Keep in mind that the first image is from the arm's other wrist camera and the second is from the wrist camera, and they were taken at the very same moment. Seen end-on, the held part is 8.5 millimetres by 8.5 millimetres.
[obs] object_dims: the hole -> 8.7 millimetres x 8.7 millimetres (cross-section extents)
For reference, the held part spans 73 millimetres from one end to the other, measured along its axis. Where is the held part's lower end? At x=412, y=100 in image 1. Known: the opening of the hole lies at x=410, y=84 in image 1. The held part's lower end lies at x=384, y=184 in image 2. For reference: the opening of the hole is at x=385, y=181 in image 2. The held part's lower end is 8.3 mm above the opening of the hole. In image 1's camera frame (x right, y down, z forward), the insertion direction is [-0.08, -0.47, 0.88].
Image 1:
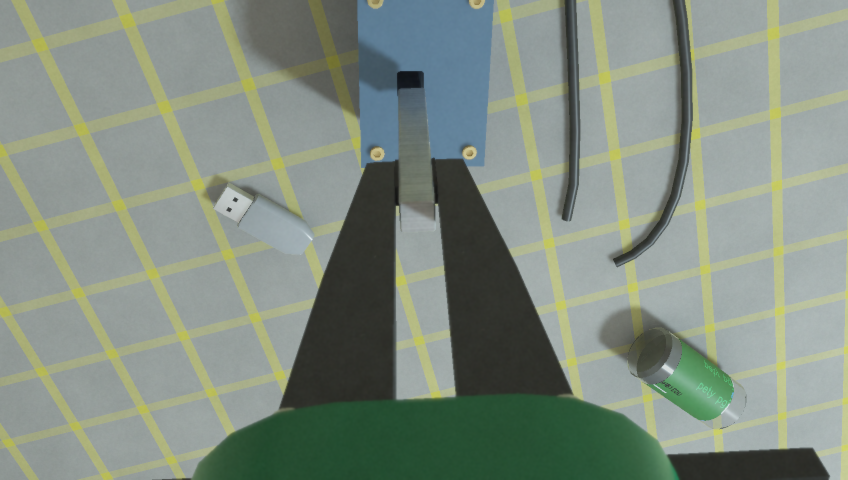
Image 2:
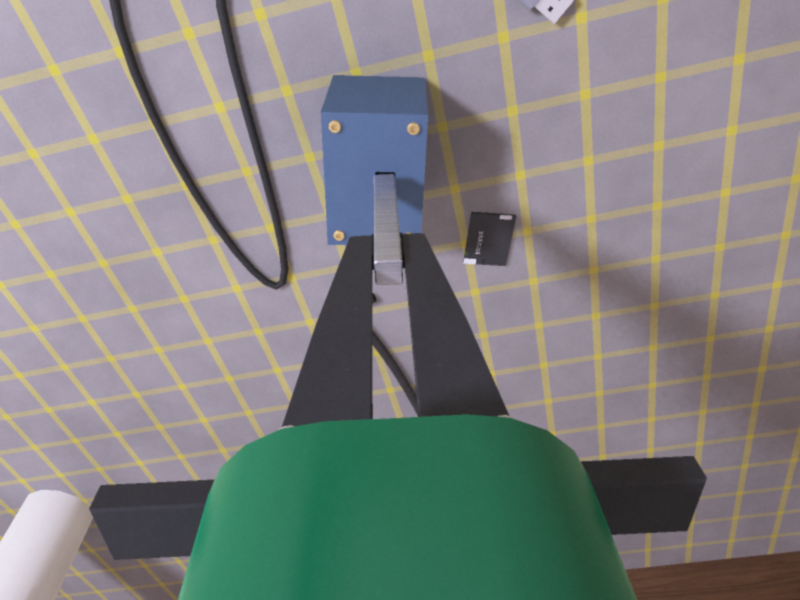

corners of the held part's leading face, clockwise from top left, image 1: x=397, y=88, x=425, y=87, x=425, y=112, x=399, y=113
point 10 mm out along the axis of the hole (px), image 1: x=412, y=93
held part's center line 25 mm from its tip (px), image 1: x=413, y=133
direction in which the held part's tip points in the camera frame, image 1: [-0.03, -0.53, 0.85]
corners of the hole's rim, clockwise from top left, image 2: x=374, y=171, x=395, y=172, x=395, y=191, x=374, y=190
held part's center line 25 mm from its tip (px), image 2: x=385, y=209
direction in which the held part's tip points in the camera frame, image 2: [-0.03, -0.53, 0.85]
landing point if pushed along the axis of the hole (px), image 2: x=385, y=175
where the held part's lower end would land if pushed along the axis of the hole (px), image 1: x=410, y=92
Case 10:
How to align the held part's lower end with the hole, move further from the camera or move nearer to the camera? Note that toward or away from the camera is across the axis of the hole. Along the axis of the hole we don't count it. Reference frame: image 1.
nearer
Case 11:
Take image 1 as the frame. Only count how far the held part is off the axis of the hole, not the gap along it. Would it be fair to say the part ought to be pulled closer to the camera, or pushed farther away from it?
pulled
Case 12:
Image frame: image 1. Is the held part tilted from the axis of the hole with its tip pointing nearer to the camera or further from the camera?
nearer
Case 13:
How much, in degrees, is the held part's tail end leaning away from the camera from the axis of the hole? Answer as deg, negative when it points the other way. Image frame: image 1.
4
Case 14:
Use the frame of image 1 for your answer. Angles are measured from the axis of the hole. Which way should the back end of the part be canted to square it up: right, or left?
It should be canted right.
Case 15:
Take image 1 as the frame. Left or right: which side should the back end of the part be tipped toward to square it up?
Right
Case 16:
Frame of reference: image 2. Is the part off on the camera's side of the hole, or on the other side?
the camera's side
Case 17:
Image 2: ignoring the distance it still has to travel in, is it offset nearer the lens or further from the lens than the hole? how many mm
nearer the lens, 2.8 mm
